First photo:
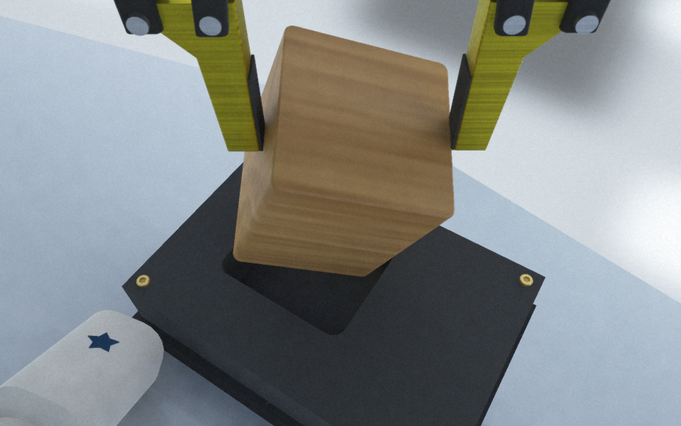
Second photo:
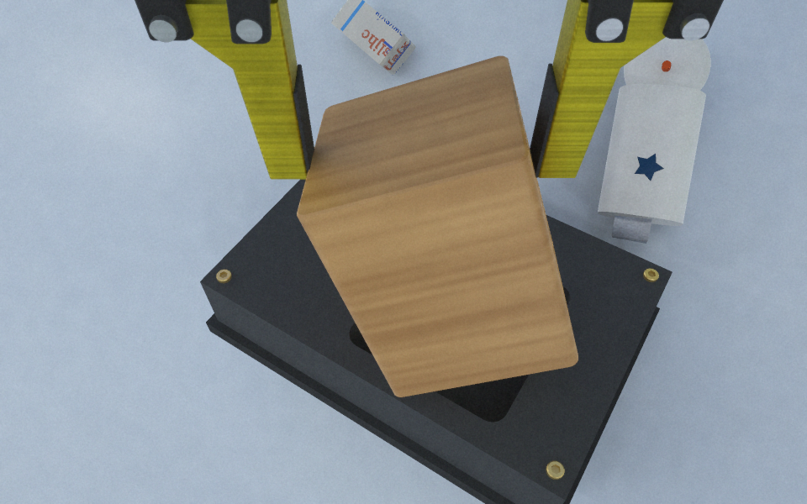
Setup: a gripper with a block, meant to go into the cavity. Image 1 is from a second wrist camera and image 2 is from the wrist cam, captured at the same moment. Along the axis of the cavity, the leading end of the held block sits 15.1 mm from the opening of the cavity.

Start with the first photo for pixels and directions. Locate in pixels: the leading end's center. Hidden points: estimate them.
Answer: (306, 204)

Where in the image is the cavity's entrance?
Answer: (316, 248)

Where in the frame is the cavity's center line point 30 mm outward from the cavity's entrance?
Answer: (312, 199)

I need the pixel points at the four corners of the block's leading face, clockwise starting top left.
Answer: (247, 135), (368, 158), (366, 276), (233, 259)

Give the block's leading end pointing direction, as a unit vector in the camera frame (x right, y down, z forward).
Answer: [-0.32, 0.35, 0.88]

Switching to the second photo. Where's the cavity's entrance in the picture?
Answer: (461, 314)

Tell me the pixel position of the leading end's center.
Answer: (478, 315)

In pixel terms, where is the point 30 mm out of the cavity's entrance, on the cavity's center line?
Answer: (470, 258)

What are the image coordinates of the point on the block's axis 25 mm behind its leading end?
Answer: (454, 249)

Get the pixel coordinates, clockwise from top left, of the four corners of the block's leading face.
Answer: (401, 276), (550, 242), (578, 365), (395, 398)

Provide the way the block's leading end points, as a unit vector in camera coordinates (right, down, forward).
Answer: [0.32, 0.73, 0.60]

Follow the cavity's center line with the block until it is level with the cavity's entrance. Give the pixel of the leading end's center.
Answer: (473, 340)

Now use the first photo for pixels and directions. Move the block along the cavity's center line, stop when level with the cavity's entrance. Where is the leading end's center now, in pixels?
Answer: (308, 228)

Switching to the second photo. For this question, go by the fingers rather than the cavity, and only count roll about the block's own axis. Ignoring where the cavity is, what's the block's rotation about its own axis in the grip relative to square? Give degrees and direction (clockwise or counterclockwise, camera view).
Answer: 2° clockwise

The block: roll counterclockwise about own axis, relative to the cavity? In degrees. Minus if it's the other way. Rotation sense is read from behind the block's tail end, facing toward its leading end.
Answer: 33

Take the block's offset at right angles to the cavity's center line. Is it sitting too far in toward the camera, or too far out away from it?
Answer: Too far in toward the camera

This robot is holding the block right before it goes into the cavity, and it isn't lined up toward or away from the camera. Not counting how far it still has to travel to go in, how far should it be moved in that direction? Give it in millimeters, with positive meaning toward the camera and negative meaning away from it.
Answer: -8.2 mm

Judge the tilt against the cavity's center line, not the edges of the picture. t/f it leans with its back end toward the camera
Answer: false

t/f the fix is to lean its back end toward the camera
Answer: true

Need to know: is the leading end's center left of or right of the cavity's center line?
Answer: Right

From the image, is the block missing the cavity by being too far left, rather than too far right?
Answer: No

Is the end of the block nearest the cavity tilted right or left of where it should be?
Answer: right
